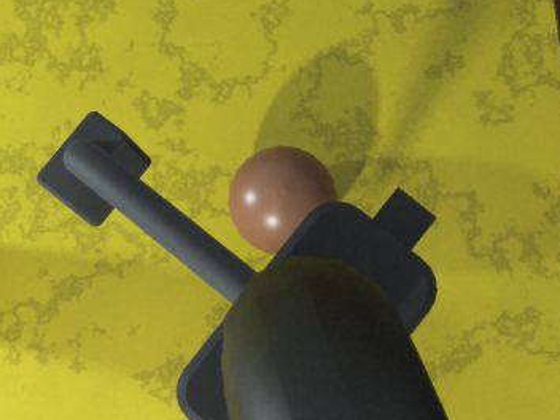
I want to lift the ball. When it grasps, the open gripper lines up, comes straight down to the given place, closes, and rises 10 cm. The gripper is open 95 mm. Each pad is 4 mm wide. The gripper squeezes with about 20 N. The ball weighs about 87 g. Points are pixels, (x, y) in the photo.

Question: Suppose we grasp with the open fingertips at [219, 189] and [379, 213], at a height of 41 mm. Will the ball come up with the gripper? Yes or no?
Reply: Yes
